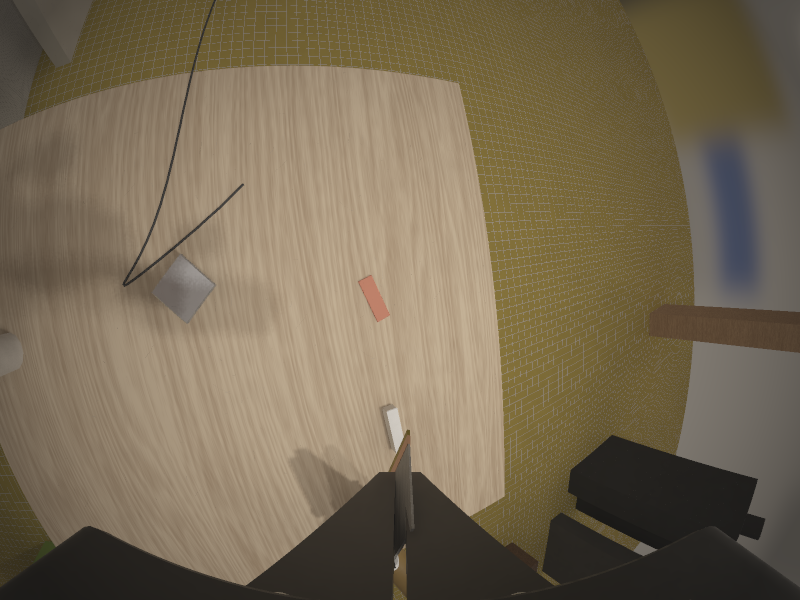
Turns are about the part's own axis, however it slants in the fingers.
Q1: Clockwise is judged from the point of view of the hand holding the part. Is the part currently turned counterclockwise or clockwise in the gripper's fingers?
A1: Clockwise
